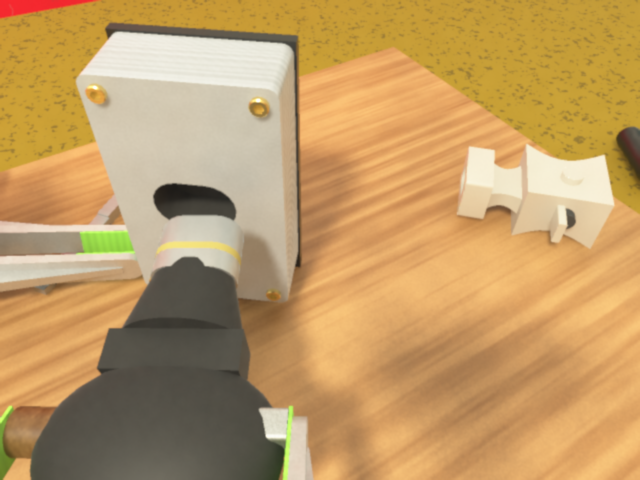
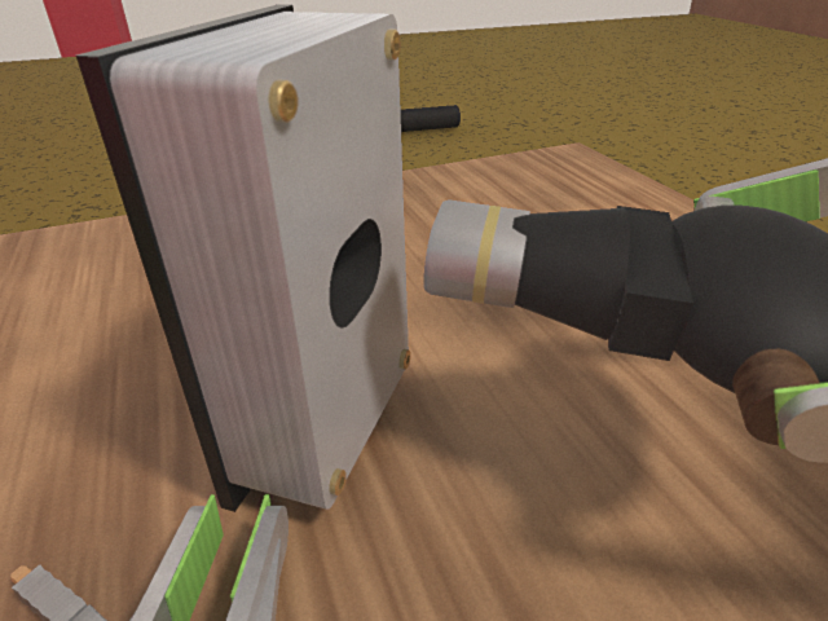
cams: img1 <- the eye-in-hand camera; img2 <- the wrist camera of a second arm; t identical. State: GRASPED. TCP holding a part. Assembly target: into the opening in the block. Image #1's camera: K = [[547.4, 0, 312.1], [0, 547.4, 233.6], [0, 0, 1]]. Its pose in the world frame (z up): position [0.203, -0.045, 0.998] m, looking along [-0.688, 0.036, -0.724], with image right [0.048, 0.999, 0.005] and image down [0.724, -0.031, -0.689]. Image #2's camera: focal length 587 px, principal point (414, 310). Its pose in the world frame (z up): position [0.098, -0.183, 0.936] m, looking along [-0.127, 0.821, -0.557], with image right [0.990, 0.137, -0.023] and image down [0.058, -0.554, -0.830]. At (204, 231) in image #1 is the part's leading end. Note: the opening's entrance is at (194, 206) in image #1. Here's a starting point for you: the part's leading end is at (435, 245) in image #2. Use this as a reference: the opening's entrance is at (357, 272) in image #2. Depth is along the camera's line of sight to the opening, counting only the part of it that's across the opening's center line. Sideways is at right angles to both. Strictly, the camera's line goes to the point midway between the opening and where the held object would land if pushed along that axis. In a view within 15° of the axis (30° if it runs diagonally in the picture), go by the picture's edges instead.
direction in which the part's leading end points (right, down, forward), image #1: [0.03, -0.77, 0.63]
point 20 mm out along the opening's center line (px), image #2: (447, 285)

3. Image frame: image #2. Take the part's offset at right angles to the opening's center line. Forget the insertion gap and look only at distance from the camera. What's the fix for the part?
Move it toward the camera.

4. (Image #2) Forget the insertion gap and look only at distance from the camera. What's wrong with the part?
Too far from the camera.
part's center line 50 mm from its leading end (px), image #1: (172, 388)
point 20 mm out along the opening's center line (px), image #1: (176, 251)
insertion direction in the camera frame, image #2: [-0.95, -0.16, 0.27]
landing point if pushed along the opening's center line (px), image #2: (370, 236)

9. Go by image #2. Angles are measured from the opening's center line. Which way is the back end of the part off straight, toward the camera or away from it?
Away from the camera, by 7.3°.

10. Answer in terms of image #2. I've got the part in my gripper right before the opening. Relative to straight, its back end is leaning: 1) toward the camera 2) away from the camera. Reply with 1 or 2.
2

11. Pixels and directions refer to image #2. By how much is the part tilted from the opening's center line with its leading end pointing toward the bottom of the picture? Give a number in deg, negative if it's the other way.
-0.8
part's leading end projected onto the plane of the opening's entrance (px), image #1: (216, 198)
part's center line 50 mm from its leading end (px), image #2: (678, 282)

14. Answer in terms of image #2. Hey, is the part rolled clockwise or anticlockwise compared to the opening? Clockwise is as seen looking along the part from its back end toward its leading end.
anticlockwise

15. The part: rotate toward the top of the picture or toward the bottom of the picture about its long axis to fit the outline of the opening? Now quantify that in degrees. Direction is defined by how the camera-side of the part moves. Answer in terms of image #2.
up, 2.2 degrees

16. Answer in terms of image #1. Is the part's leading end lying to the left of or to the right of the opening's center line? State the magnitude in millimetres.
right, 5.7 mm

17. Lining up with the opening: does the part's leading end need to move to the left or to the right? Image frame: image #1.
left
